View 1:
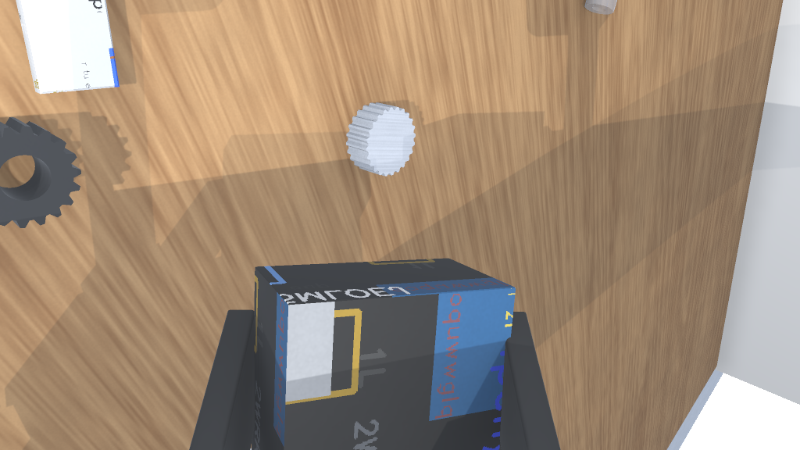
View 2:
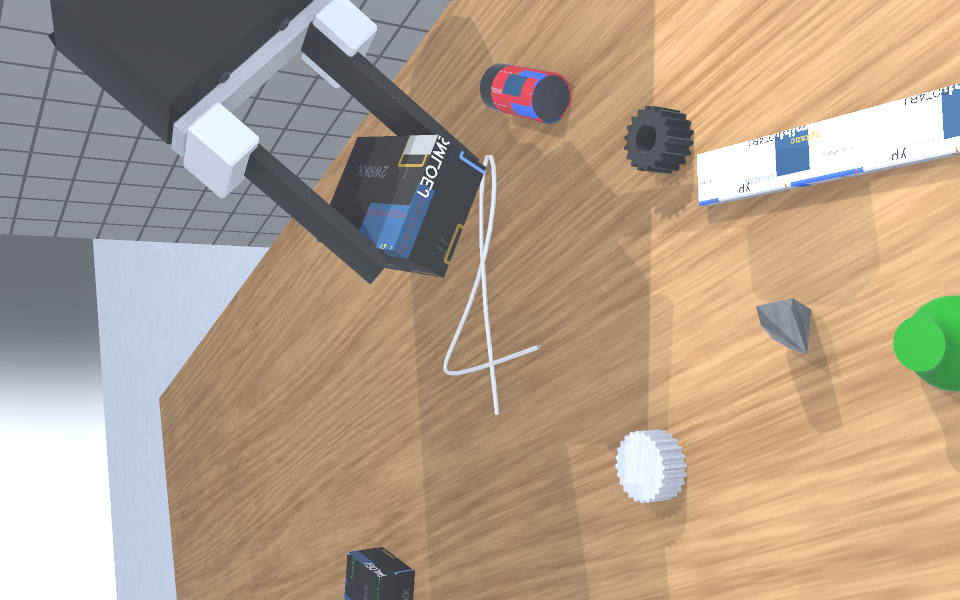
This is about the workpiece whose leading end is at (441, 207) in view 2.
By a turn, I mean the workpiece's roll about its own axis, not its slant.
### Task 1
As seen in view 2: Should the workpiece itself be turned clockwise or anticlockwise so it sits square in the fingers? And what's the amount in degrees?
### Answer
Clockwise, 24 deg
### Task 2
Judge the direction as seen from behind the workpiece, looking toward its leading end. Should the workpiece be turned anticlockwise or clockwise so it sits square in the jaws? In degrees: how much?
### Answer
Anticlockwise, 24 deg
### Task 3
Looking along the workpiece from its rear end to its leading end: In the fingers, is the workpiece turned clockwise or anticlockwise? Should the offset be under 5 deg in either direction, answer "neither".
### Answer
Clockwise
